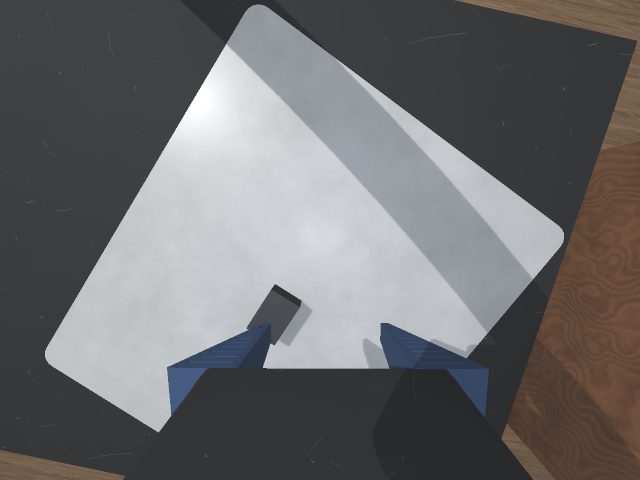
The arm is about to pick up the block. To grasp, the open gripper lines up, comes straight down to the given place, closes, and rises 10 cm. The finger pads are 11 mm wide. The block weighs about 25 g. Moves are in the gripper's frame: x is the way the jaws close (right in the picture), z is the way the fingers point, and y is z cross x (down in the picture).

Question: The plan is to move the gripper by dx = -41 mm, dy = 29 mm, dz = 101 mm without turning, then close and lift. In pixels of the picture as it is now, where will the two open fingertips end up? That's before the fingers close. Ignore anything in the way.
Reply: [253, 308] and [315, 308]

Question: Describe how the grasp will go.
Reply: It's held firmly, and lifts cleanly.

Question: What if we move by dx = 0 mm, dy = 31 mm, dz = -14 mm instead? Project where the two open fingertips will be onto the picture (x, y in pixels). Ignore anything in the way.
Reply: [266, 401] and [385, 402]

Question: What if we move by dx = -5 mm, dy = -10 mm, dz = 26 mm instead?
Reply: [271, 298] and [363, 298]

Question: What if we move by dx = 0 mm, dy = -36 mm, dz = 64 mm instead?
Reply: [287, 251] and [362, 250]

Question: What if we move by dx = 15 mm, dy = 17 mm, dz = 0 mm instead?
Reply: [297, 360] and [405, 360]

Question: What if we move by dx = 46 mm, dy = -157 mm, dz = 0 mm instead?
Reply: [353, 26] and [482, 23]

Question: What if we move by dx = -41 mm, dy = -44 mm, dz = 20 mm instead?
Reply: [211, 250] and [308, 249]

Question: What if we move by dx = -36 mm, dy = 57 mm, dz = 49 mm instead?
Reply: [243, 368] and [319, 368]

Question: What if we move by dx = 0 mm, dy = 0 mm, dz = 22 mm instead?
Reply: [278, 315] and [372, 315]
